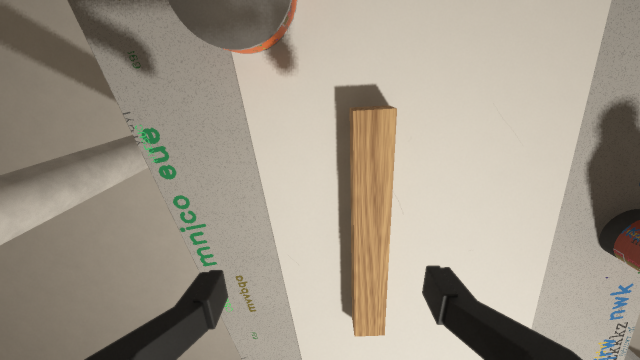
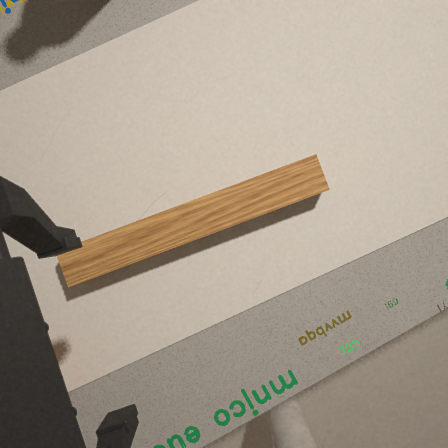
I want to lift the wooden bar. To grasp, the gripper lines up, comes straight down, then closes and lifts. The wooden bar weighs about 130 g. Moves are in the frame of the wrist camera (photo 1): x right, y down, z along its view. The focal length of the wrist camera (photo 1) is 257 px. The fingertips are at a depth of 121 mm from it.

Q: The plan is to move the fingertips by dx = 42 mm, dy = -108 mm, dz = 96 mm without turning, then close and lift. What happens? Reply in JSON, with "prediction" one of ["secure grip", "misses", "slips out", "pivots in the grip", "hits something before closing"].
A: {"prediction": "secure grip"}

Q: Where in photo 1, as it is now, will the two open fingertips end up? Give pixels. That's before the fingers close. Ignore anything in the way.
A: (317, 110) and (427, 107)

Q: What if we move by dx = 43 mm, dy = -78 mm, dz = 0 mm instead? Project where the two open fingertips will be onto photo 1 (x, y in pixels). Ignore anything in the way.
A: (316, 119) and (514, 114)
